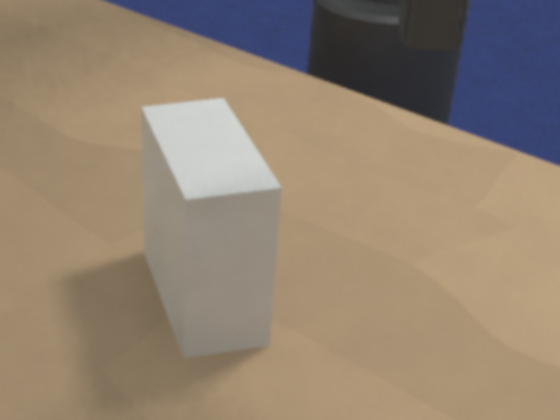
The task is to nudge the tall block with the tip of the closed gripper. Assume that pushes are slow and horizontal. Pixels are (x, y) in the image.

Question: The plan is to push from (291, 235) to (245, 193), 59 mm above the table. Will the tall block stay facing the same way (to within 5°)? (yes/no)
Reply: yes
